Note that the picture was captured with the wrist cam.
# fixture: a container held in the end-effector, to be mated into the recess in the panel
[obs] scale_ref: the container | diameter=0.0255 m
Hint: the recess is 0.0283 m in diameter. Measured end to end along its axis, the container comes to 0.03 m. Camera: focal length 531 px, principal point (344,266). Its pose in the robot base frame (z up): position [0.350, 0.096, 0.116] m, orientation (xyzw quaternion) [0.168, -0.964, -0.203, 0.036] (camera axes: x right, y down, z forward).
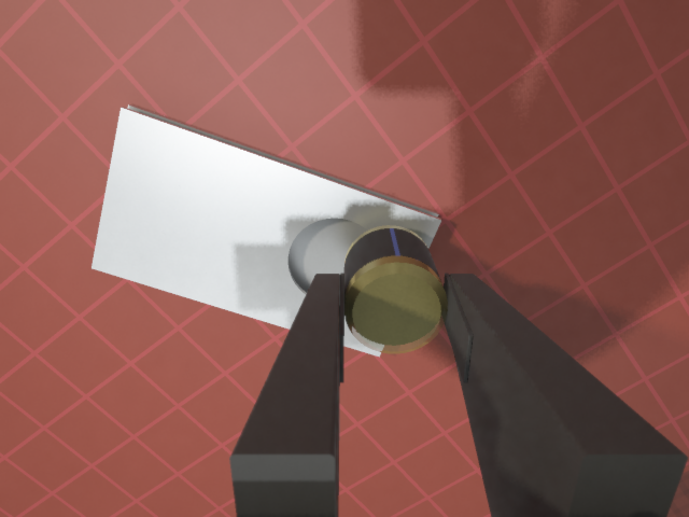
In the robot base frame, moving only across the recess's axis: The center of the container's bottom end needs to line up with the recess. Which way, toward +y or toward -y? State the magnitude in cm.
+y, 0.64 cm
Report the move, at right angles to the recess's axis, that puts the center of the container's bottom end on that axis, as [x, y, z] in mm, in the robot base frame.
[14.2, 6.4, 0.0]
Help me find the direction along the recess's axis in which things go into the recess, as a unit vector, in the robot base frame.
[0.00, 0.00, -1.00]
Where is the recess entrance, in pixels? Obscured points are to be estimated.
(334,262)
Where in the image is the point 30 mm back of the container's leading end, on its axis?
(396,313)
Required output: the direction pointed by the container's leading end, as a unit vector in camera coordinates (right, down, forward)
[0.00, -0.40, 0.91]
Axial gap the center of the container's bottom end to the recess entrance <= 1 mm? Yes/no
No
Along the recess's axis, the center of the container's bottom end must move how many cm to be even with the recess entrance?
0.38 cm
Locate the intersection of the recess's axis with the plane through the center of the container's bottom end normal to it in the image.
(334,267)
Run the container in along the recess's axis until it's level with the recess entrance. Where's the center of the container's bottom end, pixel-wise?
(386,258)
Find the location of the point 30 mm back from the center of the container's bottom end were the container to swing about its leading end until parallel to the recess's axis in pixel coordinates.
(396,313)
